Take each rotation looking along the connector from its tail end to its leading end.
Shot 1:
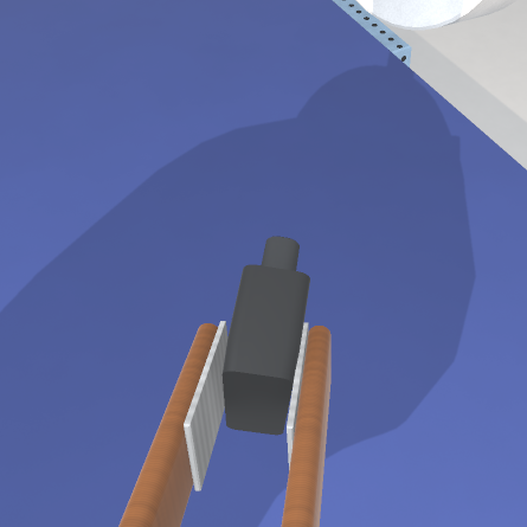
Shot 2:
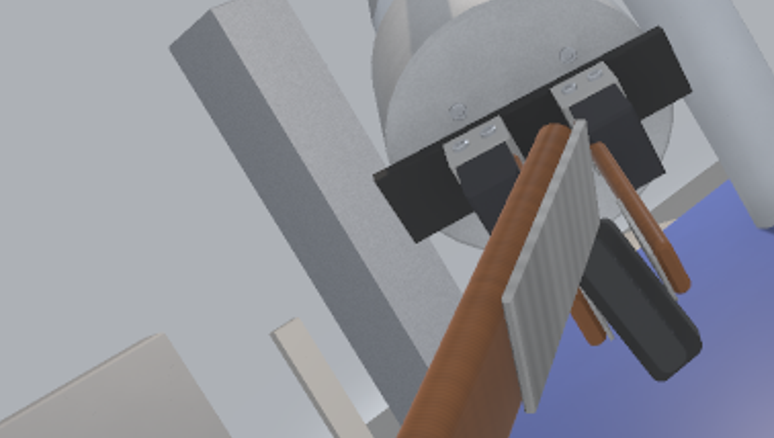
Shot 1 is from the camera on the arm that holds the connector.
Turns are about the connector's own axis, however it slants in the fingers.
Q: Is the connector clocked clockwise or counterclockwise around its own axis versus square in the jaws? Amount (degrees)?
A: clockwise, 9 deg
